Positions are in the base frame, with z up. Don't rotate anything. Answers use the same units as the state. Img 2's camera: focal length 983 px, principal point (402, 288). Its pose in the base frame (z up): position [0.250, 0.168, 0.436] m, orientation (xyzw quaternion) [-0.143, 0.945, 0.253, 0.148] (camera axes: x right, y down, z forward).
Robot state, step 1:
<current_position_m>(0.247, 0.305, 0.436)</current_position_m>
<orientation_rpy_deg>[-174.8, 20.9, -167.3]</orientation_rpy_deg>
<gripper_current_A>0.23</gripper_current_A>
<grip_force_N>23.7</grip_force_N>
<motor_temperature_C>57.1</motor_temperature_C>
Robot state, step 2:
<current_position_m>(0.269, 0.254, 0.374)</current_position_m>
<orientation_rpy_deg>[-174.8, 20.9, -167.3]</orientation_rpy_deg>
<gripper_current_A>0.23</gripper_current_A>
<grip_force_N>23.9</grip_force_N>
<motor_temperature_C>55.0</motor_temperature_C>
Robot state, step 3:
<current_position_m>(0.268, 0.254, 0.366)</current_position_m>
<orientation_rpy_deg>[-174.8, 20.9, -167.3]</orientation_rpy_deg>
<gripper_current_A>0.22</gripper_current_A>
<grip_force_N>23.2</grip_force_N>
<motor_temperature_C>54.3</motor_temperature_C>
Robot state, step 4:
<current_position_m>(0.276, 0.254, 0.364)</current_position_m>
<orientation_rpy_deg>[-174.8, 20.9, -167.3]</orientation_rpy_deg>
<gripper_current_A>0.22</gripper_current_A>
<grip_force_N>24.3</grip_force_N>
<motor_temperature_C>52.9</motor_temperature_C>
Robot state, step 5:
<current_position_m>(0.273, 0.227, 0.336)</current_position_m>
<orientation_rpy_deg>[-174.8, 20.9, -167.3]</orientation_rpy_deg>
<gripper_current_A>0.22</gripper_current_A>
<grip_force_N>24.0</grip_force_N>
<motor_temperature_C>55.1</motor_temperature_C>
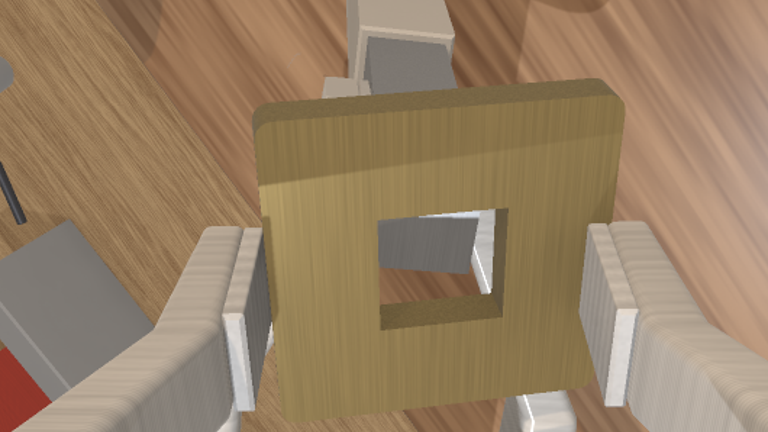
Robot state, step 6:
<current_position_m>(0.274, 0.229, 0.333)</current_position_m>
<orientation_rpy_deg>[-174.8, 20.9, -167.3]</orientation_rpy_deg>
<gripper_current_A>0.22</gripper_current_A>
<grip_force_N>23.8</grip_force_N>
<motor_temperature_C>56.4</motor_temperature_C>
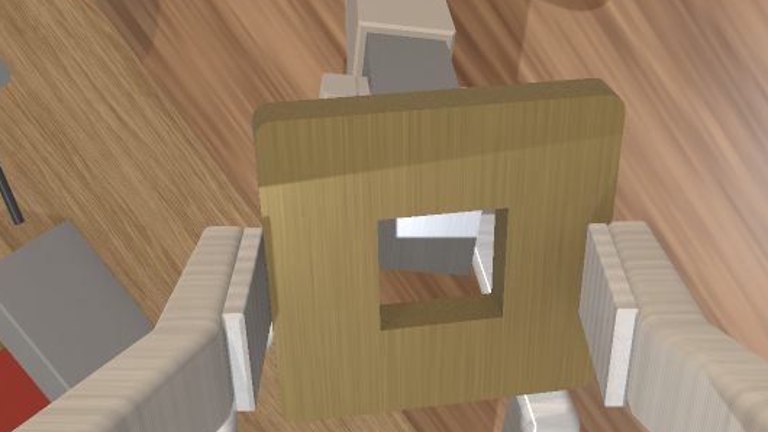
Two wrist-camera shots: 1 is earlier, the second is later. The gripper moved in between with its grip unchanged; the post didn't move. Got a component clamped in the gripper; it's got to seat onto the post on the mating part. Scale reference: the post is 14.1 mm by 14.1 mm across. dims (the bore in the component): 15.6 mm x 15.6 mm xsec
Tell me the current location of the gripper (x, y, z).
(0.274, 0.229, 0.333)
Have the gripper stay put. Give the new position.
(0.274, 0.229, 0.333)
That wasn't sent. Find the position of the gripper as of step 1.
(0.247, 0.305, 0.436)
